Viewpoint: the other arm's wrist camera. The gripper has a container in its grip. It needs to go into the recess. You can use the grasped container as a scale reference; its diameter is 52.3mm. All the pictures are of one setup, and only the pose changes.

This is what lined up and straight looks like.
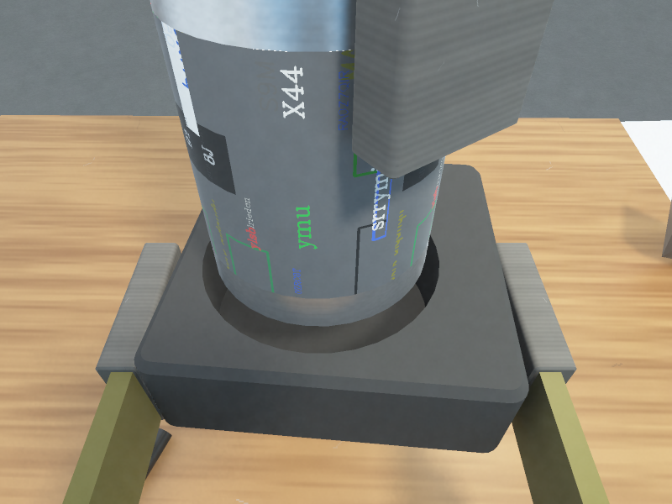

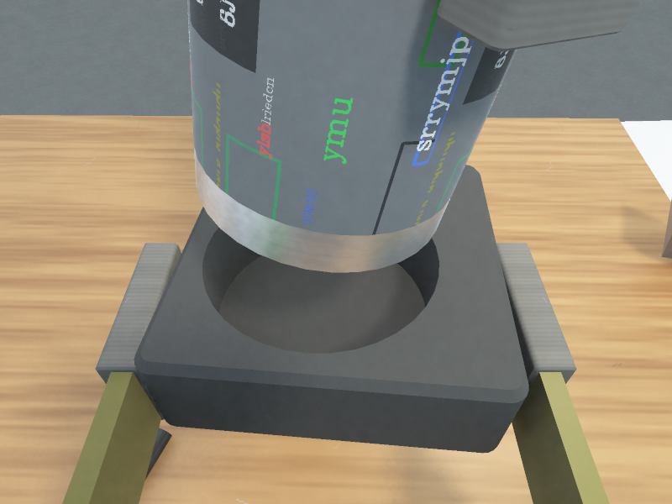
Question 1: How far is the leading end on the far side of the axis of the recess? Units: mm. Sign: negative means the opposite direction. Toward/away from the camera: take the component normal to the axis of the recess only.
-4

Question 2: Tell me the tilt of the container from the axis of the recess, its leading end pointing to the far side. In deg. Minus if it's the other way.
1
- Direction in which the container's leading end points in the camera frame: [-0.17, 0.70, 0.70]
